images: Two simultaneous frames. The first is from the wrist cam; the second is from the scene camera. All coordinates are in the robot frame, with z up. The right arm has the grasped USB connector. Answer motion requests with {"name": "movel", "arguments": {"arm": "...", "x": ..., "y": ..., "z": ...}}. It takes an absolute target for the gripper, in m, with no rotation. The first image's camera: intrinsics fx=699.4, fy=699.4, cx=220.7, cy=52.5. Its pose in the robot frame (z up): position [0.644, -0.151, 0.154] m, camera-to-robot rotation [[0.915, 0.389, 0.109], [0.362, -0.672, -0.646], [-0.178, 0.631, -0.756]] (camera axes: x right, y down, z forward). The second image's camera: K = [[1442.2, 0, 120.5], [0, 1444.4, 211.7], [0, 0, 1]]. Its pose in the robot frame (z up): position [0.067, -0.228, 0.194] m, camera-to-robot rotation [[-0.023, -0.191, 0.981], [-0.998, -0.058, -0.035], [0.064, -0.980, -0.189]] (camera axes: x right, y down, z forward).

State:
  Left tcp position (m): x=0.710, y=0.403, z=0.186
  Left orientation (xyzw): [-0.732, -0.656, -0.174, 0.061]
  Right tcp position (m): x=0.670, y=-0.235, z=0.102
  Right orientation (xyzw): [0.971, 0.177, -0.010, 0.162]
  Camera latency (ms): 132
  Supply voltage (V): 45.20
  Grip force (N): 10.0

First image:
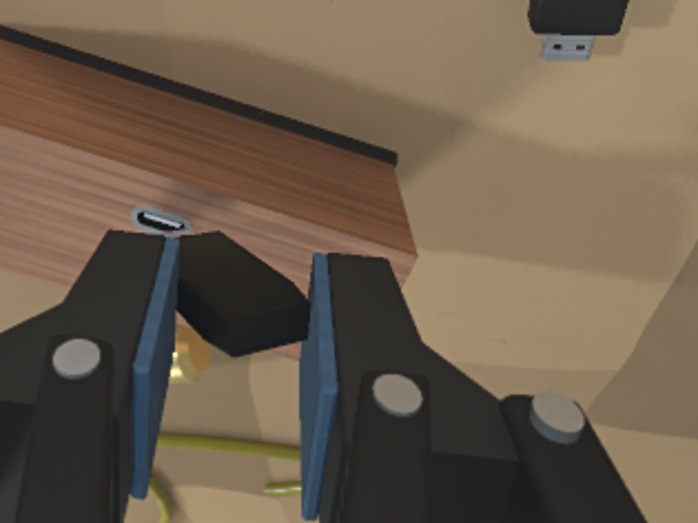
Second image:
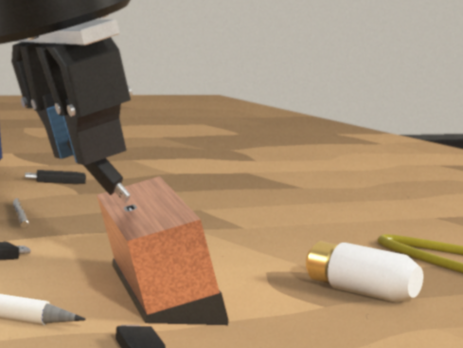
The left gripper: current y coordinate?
0.403
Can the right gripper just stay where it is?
{"name": "movel", "arguments": {"arm": "right", "x": 0.670, "y": -0.235, "z": 0.102}}
